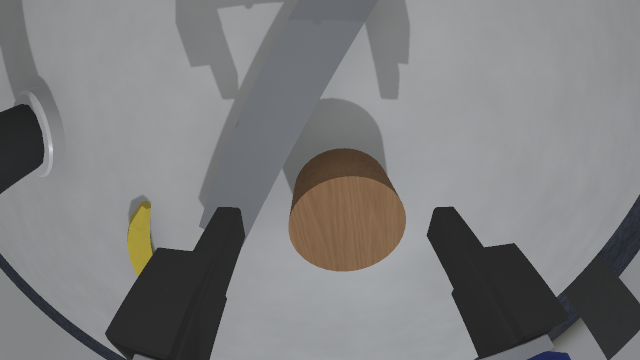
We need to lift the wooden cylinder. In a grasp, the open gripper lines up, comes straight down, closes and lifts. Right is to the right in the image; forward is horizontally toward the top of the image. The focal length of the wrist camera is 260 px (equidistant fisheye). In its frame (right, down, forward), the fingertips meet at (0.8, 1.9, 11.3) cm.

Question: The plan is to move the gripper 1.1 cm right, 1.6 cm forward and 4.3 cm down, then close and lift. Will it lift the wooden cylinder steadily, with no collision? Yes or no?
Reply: No
